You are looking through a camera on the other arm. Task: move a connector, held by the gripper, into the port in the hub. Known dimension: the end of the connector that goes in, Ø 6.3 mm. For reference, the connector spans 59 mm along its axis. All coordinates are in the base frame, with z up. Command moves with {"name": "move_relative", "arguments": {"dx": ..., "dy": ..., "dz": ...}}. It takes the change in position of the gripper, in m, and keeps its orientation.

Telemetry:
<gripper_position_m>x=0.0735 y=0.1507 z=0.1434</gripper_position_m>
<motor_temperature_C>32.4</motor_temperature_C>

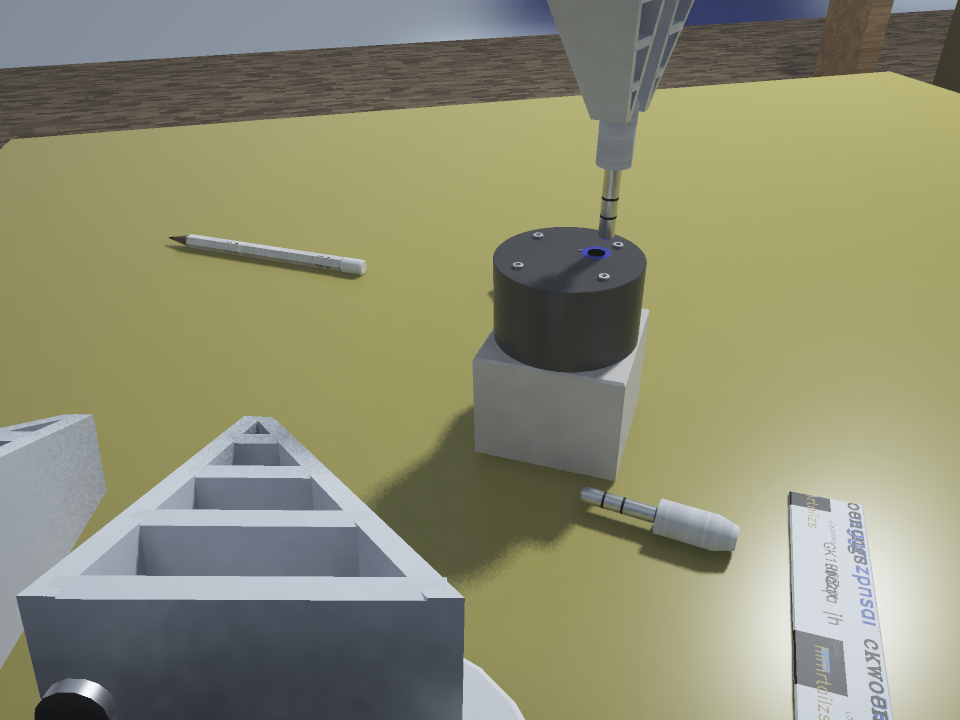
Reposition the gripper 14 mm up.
{"name": "move_relative", "arguments": {"dx": 0.0000, "dy": 0.0000, "dz": 0.0140}}
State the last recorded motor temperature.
32.4 C
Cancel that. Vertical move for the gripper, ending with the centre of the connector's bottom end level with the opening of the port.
{"name": "move_relative", "arguments": {"dx": 0.0000, "dy": 0.0000, "dz": -0.0054}}
